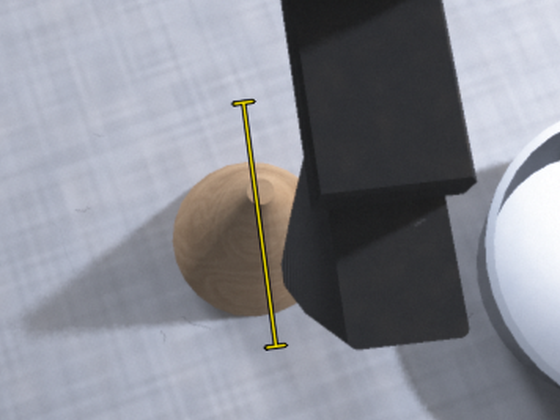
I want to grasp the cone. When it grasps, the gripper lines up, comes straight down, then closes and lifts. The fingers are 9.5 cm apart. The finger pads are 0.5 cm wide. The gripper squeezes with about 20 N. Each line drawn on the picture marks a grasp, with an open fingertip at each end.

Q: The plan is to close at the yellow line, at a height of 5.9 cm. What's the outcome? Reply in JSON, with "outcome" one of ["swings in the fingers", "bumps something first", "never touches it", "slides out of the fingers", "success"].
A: {"outcome": "success"}
